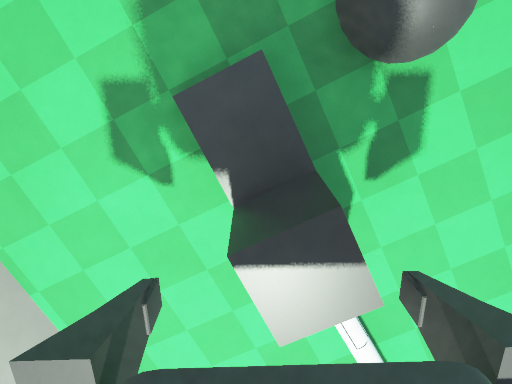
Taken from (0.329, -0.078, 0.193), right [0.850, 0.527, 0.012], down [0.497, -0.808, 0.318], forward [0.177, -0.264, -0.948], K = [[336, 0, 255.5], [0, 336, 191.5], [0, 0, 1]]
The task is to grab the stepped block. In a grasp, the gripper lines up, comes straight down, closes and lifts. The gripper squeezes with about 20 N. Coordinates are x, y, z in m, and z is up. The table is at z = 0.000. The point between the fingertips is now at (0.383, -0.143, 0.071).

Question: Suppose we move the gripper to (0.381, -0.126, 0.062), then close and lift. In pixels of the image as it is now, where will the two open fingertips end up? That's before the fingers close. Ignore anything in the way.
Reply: (179, 247) and (412, 241)

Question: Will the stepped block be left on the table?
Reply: No.
